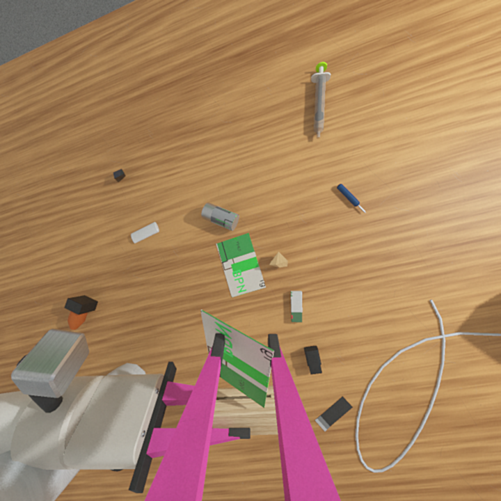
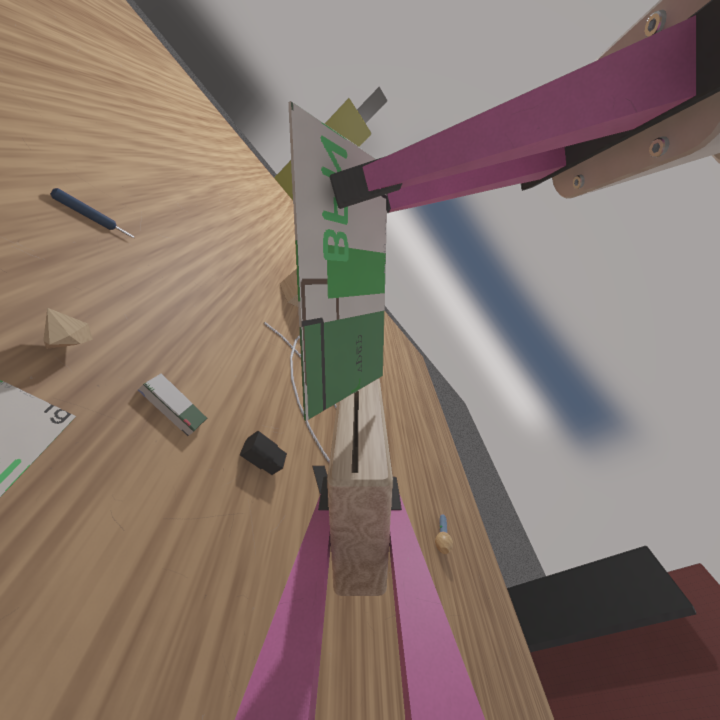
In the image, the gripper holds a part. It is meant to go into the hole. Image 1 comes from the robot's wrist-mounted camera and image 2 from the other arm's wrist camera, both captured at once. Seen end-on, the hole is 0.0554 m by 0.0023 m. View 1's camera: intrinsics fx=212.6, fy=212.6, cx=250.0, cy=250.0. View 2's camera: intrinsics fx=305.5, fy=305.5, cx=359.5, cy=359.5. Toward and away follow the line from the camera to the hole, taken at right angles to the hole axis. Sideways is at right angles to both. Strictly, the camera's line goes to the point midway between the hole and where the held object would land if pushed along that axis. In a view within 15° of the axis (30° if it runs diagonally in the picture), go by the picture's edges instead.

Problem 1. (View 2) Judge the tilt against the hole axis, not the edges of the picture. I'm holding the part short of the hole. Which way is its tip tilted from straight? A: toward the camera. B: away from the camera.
A
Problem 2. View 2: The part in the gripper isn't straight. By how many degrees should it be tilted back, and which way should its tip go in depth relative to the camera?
8°, tip away from the camera
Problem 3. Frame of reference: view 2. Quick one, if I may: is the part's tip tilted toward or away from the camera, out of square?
Toward
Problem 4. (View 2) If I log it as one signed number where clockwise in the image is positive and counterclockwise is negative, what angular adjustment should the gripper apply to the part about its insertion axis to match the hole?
-31°
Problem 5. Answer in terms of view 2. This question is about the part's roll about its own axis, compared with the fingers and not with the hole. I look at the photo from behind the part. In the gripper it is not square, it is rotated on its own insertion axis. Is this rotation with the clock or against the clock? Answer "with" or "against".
with
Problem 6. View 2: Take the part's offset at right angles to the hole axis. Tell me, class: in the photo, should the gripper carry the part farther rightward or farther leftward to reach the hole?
It should carry it farther rightward.
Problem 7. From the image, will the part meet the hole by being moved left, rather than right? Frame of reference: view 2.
No
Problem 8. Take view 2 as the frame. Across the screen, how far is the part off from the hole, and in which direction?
1.9 mm to the left
